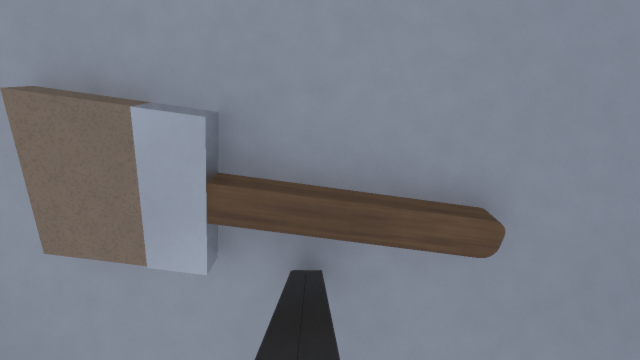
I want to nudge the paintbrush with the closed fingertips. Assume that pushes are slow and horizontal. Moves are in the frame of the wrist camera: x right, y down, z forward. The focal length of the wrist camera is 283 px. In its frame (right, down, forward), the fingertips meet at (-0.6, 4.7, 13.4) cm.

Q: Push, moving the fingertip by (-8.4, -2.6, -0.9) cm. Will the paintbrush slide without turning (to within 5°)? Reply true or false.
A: false

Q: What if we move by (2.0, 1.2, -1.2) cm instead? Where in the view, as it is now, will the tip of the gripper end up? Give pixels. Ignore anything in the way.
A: (352, 315)
